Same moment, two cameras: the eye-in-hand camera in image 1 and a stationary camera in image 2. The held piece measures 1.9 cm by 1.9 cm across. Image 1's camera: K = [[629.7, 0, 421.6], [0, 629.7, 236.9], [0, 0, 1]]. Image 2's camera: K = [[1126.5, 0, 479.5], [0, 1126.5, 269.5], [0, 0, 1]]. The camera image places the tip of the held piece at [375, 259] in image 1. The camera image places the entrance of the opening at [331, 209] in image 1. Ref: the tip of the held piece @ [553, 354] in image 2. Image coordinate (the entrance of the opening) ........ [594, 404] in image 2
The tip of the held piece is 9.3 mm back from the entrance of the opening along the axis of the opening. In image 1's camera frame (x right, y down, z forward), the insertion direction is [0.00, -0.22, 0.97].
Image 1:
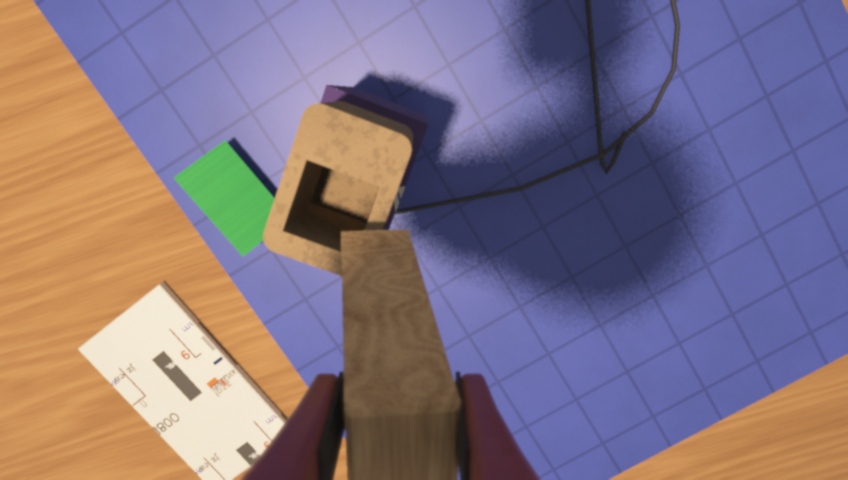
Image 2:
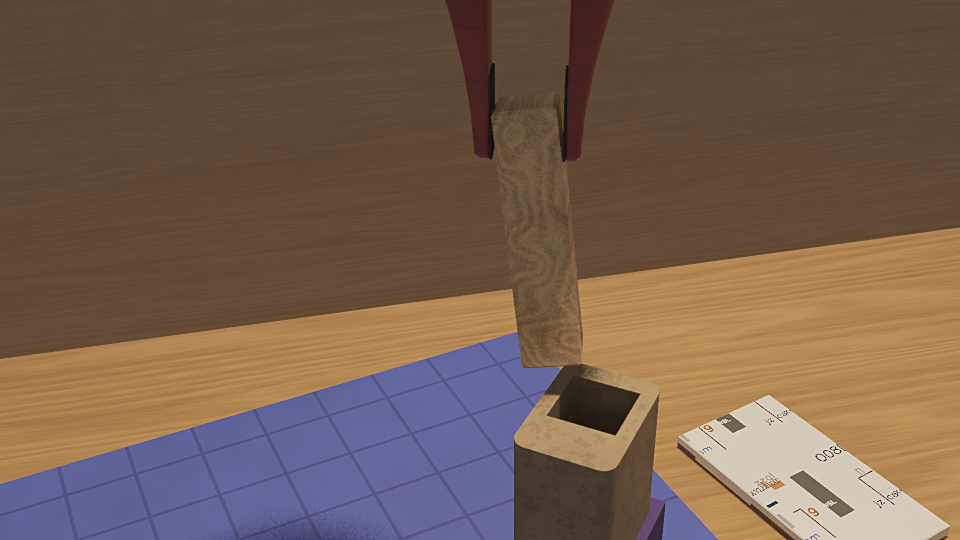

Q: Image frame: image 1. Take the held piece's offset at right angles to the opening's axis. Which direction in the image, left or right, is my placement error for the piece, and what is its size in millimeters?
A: Right, 13.6 mm

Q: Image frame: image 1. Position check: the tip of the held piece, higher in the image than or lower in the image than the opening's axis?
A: Lower

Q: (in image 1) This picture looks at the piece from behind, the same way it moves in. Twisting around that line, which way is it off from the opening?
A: Counterclockwise.

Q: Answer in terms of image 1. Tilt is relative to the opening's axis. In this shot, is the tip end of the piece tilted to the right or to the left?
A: It's tilted to the left.

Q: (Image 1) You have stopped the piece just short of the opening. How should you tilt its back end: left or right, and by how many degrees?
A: Left, 7°

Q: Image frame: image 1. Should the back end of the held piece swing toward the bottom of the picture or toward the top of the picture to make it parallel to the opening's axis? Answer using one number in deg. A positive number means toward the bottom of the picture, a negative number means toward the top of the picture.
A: -8

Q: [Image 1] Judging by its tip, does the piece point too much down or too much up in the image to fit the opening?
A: up
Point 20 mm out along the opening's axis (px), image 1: [320, 222]
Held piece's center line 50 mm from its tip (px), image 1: [388, 350]
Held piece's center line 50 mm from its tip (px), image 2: [537, 209]
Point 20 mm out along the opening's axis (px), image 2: [596, 353]
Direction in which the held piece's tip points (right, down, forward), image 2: [0.12, 0.92, 0.38]
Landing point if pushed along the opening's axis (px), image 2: [552, 377]
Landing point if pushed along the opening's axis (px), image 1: [377, 251]
